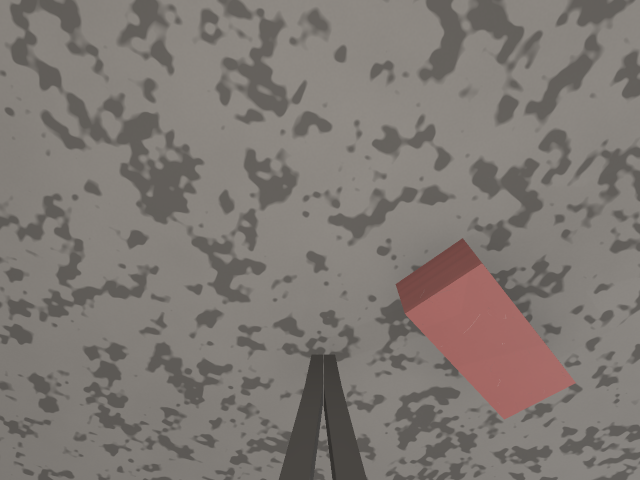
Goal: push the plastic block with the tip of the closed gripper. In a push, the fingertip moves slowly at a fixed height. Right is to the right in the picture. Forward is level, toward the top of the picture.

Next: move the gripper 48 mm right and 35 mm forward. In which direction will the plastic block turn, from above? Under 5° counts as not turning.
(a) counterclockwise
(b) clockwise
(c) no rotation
b
